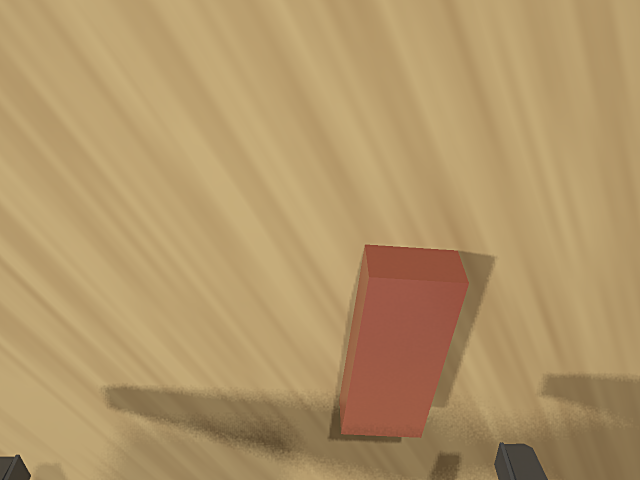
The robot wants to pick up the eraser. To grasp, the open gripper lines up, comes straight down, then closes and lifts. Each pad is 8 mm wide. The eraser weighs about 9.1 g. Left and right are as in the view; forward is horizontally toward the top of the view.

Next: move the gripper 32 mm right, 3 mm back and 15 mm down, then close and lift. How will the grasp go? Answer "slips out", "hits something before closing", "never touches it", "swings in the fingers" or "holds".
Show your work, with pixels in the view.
Open fingertips: (181, 419) and (607, 408)
Their height above the table: 8 mm
Way in: clear.
The fingers overlap it by 3 mm from their tips.
Width at the pads: 20 mm
Once gripped, the pads press on it head-on.
Weight: about 9.1 g
Center of mass: (395, 348), 20 mm horizontally from the middle of where it's gripped
The pads can hold that.
Answer: holds
